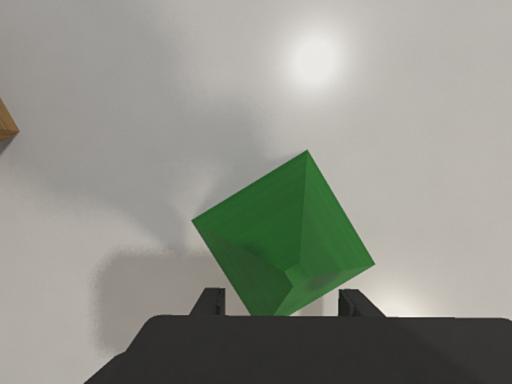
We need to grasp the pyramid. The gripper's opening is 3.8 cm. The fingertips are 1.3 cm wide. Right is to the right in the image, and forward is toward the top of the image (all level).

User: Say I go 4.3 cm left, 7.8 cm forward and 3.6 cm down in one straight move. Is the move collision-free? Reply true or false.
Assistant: false
